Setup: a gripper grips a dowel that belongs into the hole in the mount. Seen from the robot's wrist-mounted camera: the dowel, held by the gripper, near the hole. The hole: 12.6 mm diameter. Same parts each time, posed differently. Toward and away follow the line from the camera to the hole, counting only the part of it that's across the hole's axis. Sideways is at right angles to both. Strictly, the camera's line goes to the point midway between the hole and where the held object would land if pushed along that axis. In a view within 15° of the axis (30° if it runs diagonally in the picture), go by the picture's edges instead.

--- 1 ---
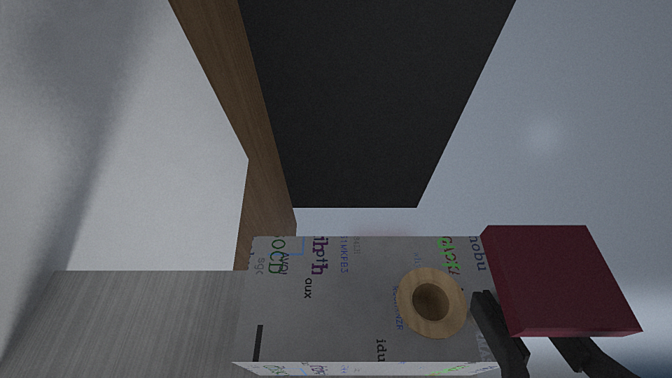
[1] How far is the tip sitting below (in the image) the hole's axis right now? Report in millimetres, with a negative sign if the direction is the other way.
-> 8
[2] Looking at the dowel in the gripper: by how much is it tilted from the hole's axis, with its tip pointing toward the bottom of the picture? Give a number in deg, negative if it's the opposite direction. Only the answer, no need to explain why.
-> 0
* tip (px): (484, 319)
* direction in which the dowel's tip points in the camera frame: [0.00, 0.59, 0.81]
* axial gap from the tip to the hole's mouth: 11 mm

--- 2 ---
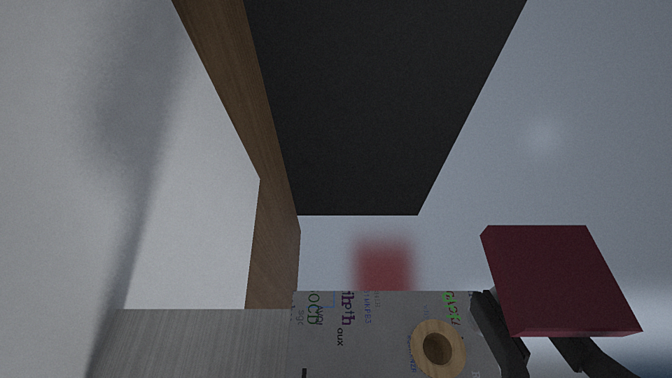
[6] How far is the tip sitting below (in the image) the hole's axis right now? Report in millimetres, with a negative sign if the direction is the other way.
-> 0
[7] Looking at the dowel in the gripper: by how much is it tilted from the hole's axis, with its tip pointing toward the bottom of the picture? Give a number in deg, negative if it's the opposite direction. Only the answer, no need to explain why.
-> 0
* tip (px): (484, 319)
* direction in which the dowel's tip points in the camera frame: [0.00, 0.59, 0.81]
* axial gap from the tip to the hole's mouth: 51 mm

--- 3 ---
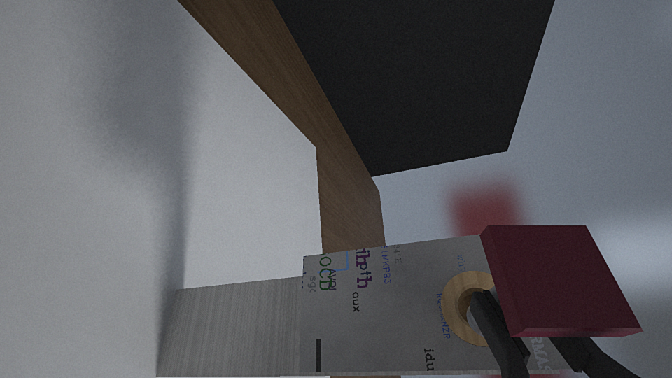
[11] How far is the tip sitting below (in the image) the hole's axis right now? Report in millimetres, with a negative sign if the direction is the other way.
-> 5
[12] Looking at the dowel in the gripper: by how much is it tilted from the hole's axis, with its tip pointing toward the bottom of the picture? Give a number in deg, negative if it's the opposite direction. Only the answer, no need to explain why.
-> 7
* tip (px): (484, 319)
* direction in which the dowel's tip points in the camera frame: [0.00, 0.59, 0.81]
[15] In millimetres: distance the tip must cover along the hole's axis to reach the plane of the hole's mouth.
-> Can't tell exactly from nearly end-on: probably 5 to 18 mm. A side view would settle it.

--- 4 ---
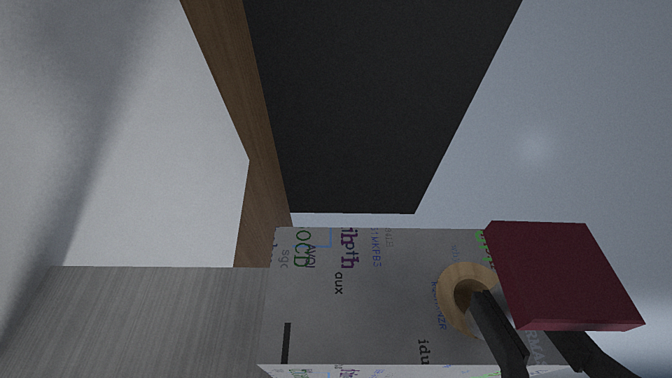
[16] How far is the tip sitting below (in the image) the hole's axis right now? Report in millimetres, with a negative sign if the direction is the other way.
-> 7
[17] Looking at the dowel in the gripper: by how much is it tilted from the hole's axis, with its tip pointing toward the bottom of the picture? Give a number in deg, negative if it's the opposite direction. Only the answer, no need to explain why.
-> 2
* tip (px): (482, 322)
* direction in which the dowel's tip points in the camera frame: [-0.06, 0.63, 0.77]
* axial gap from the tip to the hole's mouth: 0 mm

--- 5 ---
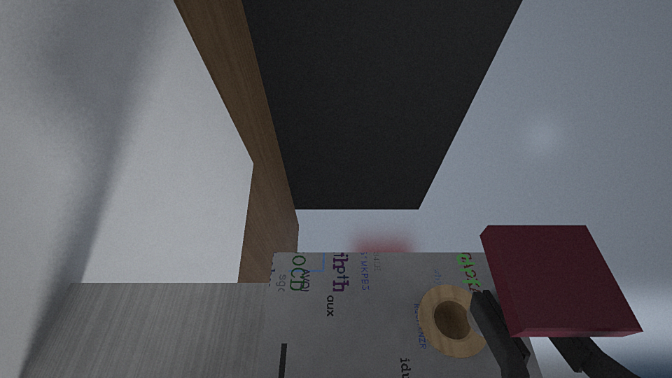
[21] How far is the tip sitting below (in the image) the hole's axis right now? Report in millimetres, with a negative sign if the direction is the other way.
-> 3
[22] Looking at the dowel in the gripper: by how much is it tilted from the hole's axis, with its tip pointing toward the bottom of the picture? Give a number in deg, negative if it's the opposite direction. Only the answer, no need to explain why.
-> 0
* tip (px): (484, 319)
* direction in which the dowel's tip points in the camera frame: [0.00, 0.59, 0.81]
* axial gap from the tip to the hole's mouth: 15 mm

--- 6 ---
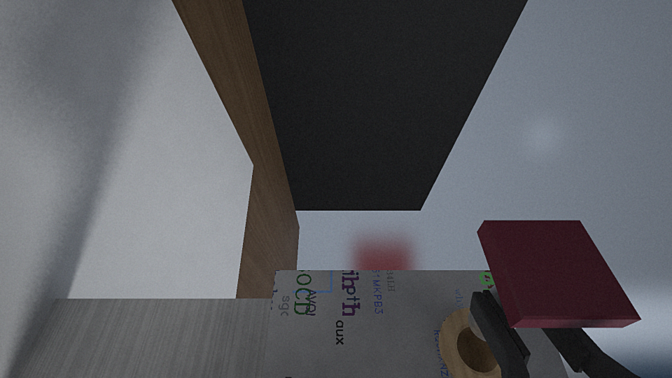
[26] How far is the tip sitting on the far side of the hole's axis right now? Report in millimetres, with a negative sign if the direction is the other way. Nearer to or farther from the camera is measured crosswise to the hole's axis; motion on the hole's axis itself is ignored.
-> 3
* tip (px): (485, 323)
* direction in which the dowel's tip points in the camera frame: [0.00, 0.65, 0.76]
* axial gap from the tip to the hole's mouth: 8 mm

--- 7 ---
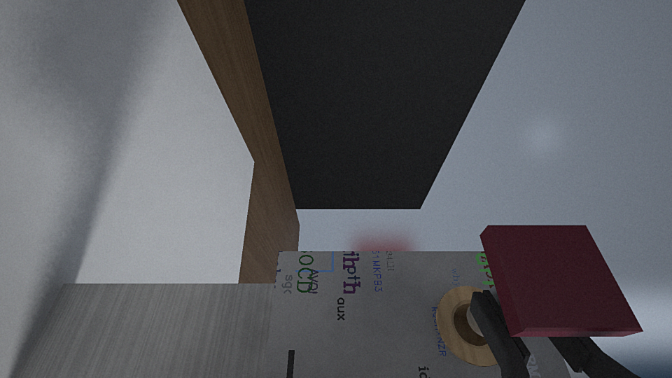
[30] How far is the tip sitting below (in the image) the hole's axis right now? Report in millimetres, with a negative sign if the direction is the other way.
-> 0
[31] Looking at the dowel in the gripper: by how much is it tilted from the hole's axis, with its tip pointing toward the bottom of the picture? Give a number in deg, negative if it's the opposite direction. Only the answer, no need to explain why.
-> 0
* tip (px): (484, 319)
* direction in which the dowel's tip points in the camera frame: [0.00, 0.59, 0.81]
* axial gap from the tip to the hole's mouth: 7 mm

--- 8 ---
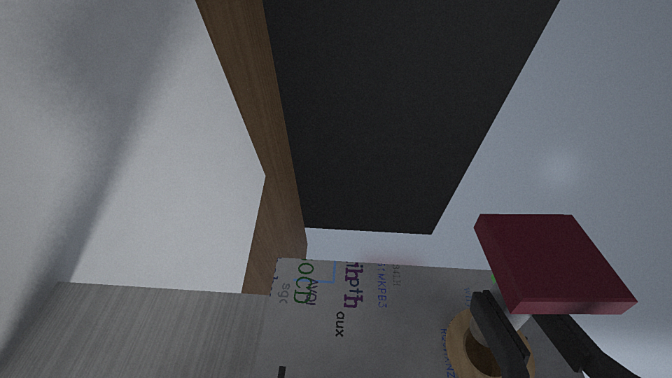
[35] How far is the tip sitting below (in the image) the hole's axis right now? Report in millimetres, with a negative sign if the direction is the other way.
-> -5
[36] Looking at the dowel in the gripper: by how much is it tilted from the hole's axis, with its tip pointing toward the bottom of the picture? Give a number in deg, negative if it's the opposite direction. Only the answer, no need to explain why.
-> 7
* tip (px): (487, 330)
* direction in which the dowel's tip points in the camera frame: [-0.01, 0.74, 0.67]
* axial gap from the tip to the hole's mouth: 1 mm
